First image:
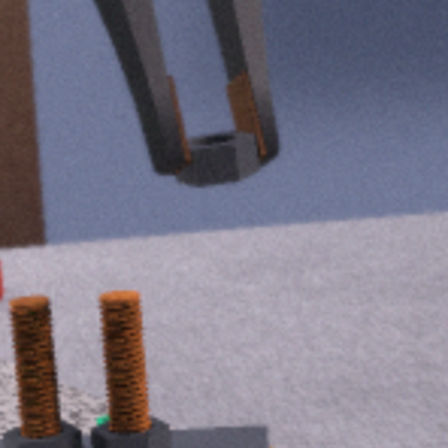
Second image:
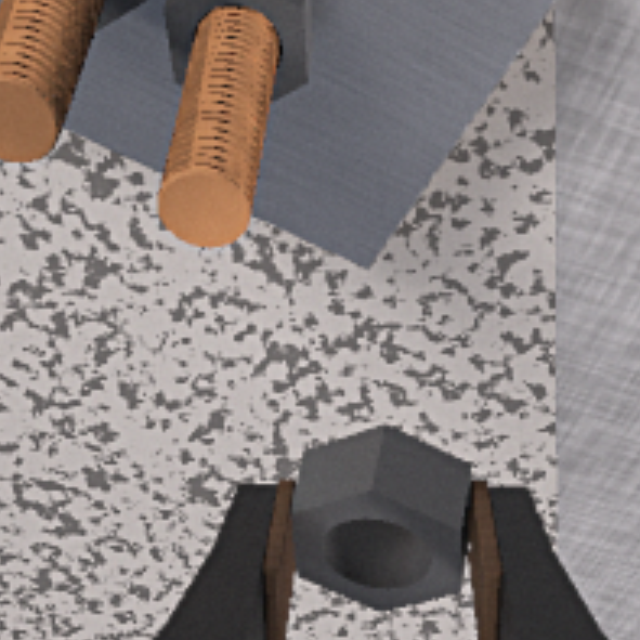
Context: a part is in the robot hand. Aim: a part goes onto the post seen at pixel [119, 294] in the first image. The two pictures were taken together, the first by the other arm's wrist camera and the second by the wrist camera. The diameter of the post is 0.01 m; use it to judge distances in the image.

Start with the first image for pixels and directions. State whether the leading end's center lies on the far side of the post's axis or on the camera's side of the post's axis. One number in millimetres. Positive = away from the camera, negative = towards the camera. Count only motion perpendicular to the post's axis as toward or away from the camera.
-3
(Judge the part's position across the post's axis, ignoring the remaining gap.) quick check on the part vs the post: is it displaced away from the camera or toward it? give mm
toward the camera, 3 mm
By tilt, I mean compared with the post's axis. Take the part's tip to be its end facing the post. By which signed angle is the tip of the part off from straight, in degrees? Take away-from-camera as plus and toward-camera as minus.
+4°
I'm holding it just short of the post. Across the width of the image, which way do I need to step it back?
To the left.
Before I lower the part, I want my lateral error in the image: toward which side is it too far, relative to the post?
The right.
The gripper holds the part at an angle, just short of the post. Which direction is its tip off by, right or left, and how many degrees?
Right, 5 degrees
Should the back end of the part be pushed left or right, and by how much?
Right, 5°
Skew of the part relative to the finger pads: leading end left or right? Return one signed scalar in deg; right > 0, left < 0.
8
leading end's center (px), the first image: (218, 177)
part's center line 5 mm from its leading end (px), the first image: (215, 155)
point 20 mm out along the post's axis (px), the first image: (112, 207)
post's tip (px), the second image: (203, 211)
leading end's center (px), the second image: (389, 487)
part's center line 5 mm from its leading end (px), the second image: (382, 526)
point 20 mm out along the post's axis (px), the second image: (176, 343)
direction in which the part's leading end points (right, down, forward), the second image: [0.16, -0.78, 0.60]
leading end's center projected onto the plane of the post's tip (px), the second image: (399, 314)
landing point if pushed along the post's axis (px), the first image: (225, 290)
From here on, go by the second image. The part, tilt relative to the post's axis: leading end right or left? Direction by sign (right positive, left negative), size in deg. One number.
6
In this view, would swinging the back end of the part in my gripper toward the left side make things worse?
Yes
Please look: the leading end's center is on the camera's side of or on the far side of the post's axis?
far side
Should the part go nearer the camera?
Yes
